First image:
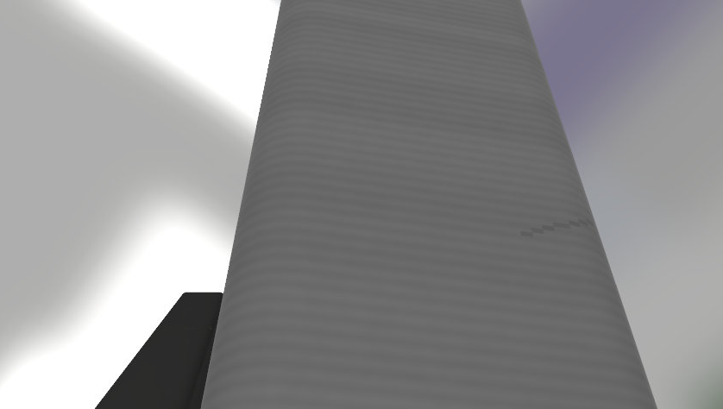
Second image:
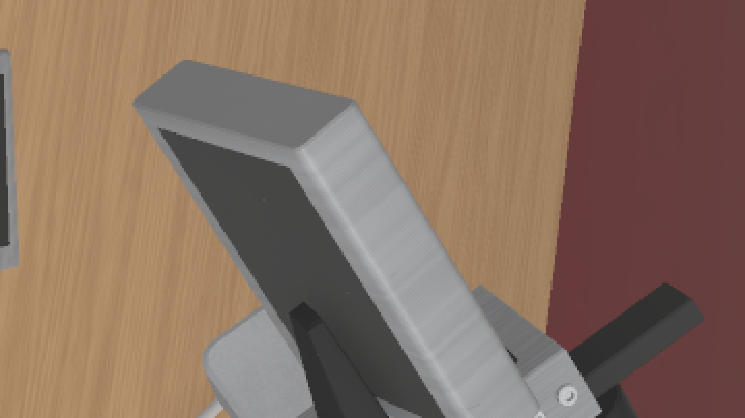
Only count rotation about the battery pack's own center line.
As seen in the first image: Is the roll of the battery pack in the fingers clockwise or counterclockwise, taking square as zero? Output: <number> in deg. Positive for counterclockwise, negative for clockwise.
-11
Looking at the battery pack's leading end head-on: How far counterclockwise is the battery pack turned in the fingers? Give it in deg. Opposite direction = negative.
11
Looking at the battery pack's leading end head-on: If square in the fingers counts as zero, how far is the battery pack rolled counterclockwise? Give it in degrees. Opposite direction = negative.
11
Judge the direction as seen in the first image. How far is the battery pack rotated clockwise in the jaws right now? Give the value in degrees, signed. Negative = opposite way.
11
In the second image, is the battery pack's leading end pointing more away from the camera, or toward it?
toward
